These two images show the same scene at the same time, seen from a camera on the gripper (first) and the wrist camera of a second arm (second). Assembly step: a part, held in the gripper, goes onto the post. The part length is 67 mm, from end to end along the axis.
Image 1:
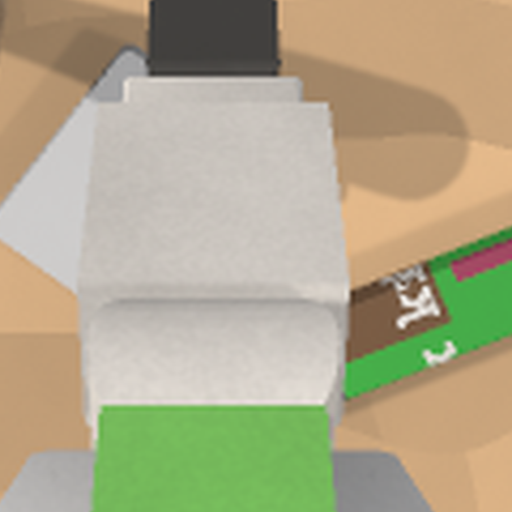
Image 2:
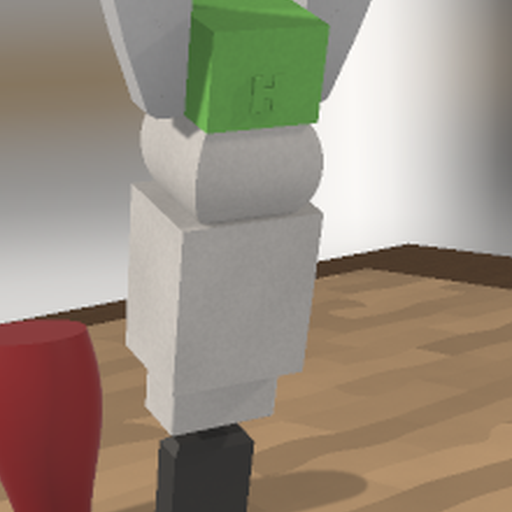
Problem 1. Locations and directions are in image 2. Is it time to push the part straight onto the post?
Yes. It's lined up and straight, so guide it straight on.
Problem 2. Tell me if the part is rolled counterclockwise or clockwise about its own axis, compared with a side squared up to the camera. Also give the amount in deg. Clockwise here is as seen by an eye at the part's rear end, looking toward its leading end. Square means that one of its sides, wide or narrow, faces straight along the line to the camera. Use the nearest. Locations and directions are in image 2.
counterclockwise, 30°
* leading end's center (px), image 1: x=213, y=113
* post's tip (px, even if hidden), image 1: x=213, y=90
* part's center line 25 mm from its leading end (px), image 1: x=213, y=258
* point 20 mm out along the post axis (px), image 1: x=213, y=197
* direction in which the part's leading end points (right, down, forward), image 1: [0.00, -0.47, 0.88]
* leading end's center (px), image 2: x=209, y=411
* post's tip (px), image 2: x=207, y=433
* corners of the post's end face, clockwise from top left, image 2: x=171, y=435, x=235, y=422, x=243, y=431, x=179, y=444
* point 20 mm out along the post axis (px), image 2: x=216, y=331
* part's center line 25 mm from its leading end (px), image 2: x=221, y=278
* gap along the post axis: 5 mm
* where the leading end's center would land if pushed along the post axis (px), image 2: x=207, y=433
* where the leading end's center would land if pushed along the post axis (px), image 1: x=213, y=90
